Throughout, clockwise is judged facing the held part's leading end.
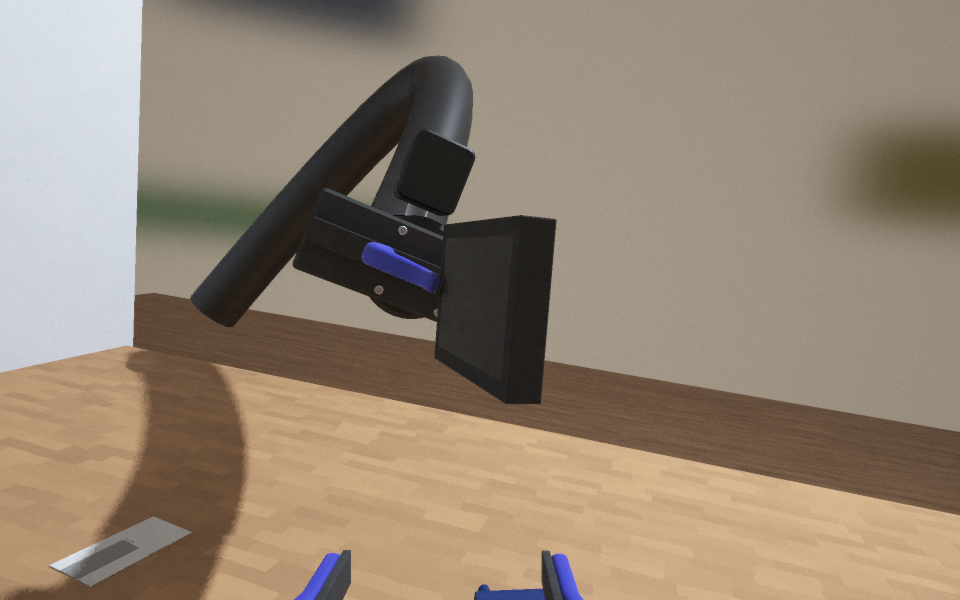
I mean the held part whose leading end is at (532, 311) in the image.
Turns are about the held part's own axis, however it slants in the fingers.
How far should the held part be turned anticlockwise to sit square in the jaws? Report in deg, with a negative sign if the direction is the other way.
-17.4
